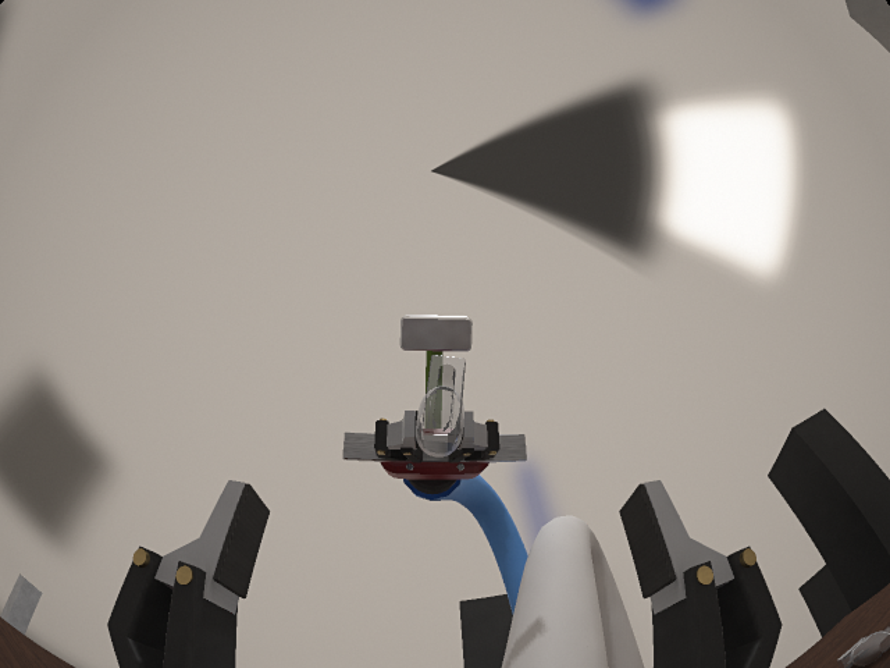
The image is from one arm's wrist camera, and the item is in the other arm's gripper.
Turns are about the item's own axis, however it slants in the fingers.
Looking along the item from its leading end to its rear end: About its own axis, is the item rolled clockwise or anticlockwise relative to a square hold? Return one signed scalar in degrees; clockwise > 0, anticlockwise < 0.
6
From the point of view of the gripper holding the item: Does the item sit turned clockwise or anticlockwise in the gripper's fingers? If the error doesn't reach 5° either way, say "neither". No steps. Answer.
anticlockwise
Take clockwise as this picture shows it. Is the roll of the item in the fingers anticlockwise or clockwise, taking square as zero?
clockwise
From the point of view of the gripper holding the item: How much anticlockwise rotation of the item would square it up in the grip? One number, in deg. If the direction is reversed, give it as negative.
-6
